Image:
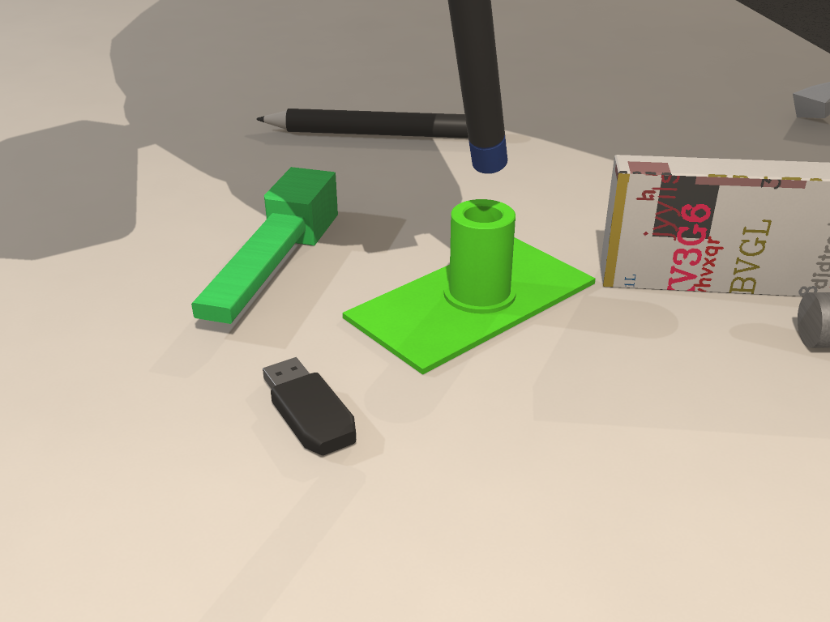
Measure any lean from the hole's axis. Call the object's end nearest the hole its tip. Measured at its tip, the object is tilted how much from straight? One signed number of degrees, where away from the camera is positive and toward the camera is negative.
+19°
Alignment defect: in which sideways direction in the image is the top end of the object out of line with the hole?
Left
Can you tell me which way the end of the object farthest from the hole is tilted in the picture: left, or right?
Left
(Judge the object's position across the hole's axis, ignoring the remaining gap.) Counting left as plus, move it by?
1.6 mm
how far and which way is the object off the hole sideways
1.6 mm right
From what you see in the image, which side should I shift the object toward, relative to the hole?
The left
